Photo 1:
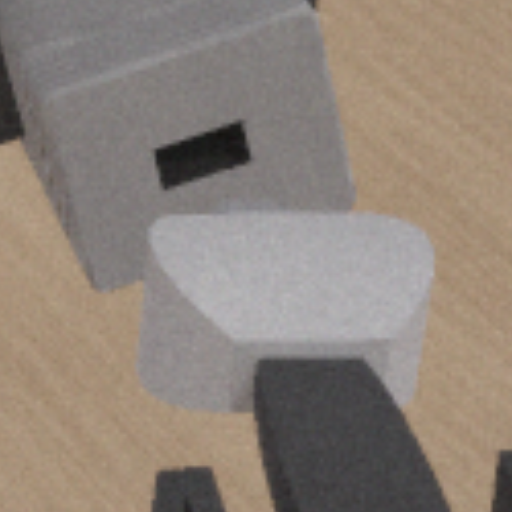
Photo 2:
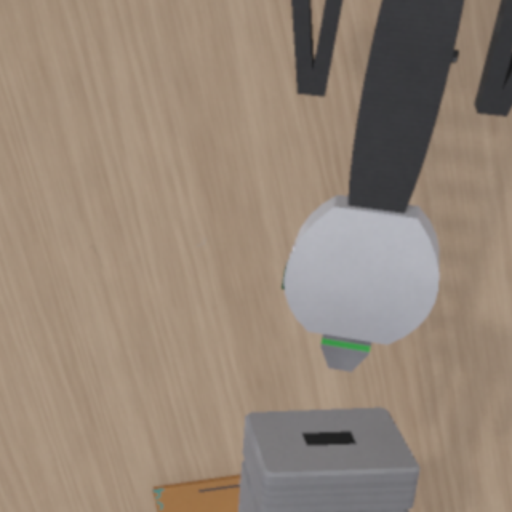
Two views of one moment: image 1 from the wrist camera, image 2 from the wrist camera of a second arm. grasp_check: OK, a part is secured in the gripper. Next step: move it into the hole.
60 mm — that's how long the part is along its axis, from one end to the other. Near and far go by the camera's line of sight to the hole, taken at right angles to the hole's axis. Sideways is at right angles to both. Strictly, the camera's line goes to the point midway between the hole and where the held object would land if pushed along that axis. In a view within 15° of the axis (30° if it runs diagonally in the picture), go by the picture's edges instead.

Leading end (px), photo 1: (243, 209)
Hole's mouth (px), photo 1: (202, 155)
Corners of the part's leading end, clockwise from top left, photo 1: (222, 200), (266, 200), (264, 218), (220, 219)
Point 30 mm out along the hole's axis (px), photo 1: (341, 382)
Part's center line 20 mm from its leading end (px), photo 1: (309, 380)
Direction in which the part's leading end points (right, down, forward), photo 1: [0.00, -0.53, 0.85]
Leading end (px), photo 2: (340, 367)
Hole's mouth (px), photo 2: (329, 438)
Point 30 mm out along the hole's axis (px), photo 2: (358, 204)
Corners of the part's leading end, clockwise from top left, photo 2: (329, 363), (352, 367), (351, 372), (328, 368)
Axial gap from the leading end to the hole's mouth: 10.5 mm
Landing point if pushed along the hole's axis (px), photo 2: (330, 443)
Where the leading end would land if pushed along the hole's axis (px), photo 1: (199, 138)

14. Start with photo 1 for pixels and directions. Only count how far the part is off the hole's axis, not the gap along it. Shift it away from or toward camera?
Away

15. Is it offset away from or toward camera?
Toward

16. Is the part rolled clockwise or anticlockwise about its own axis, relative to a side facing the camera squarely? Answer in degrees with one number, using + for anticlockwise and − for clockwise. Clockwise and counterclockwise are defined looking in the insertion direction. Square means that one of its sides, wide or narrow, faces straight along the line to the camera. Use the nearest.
-24

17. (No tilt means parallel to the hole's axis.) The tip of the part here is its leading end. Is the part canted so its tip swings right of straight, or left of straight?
Right

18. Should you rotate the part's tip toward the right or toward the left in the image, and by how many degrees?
Toward the left, 5°

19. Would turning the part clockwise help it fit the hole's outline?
No.

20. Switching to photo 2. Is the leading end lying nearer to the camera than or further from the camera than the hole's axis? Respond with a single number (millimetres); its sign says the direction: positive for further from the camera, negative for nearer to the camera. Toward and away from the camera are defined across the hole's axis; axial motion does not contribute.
-1.3

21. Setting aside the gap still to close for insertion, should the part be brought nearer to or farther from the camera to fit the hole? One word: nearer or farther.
farther
